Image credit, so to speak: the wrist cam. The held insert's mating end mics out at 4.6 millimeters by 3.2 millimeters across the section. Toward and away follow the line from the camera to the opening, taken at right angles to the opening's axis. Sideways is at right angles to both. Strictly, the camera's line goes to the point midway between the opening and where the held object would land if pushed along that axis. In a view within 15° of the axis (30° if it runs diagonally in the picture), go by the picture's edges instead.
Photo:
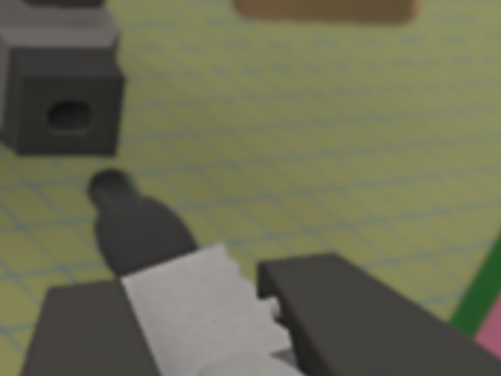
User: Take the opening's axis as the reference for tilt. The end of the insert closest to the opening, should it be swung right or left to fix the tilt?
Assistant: It should be swung right.
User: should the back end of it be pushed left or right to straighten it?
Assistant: left
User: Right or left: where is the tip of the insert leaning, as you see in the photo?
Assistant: left
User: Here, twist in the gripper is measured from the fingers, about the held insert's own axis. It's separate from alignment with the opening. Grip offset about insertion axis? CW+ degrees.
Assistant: -11°
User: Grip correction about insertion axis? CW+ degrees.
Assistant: +11°
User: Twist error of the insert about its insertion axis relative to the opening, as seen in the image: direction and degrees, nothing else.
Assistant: counterclockwise 22°
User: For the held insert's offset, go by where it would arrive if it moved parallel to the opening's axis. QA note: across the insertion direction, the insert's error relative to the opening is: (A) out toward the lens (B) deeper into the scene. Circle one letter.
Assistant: B
